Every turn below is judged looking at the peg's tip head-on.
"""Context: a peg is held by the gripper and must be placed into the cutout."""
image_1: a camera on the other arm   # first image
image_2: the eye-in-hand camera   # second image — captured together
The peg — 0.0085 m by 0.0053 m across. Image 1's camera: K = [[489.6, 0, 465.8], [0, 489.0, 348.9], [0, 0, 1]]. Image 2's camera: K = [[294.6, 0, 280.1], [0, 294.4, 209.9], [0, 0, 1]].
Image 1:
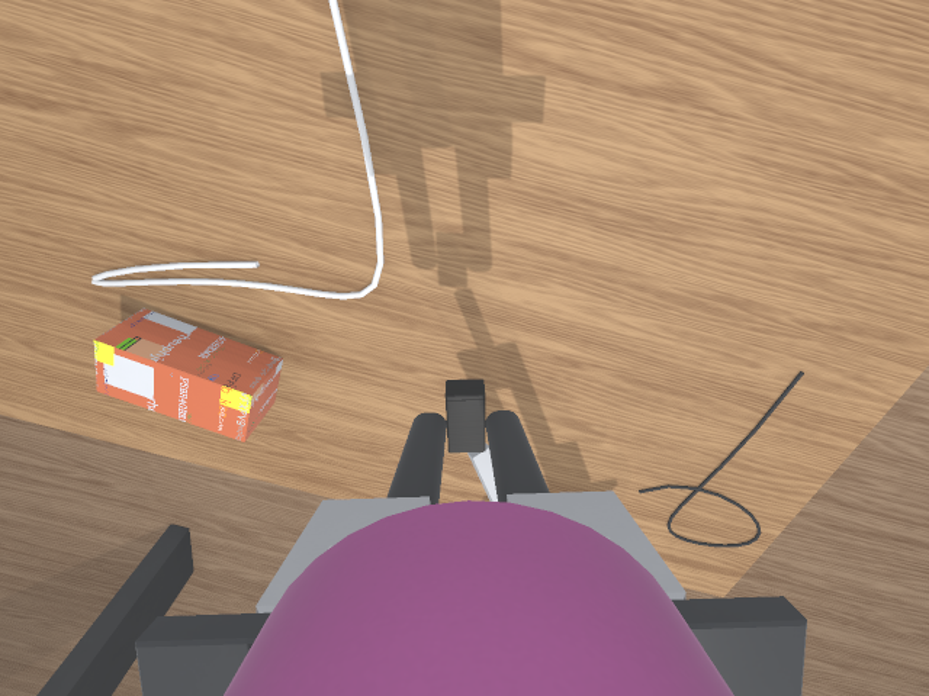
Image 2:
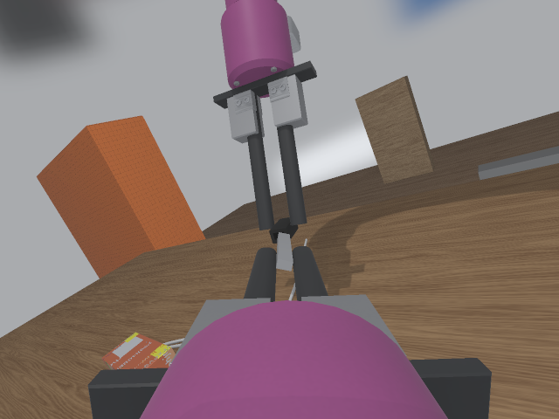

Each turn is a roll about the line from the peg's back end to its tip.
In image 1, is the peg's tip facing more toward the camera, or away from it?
toward

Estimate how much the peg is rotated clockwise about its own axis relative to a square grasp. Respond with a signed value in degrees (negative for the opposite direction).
-13
